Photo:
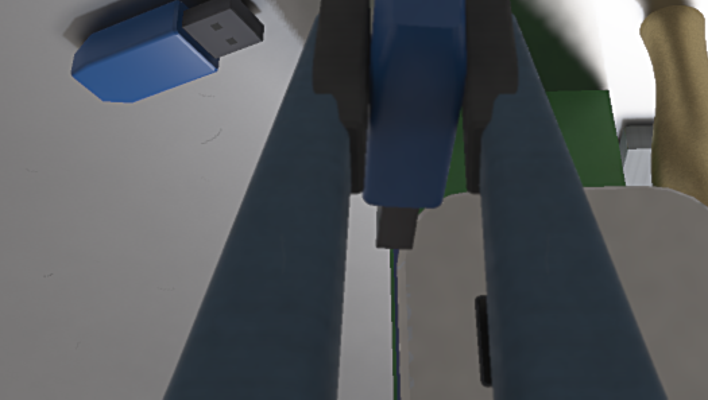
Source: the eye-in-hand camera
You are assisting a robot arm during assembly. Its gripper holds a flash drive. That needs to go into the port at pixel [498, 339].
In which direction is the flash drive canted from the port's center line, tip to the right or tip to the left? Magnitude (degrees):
5° left
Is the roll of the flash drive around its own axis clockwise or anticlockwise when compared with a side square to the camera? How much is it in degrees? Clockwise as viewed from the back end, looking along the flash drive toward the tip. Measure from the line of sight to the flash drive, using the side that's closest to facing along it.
6° anticlockwise
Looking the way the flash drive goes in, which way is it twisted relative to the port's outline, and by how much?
Clockwise, 2°
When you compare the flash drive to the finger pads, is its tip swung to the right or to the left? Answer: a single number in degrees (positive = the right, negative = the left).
-5
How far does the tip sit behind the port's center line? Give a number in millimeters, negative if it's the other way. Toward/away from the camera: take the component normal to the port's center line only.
7.4
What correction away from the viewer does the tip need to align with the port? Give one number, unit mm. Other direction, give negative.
-7.4
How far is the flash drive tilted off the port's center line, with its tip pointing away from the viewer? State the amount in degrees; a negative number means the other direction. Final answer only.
-1
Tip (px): (394, 208)
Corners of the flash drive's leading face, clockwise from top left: (377, 167), (412, 169), (412, 251), (375, 249)
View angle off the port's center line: 26°
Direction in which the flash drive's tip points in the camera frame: [-0.09, 0.63, 0.77]
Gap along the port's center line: 19.9 mm
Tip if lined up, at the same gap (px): (508, 266)
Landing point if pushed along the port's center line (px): (396, 284)
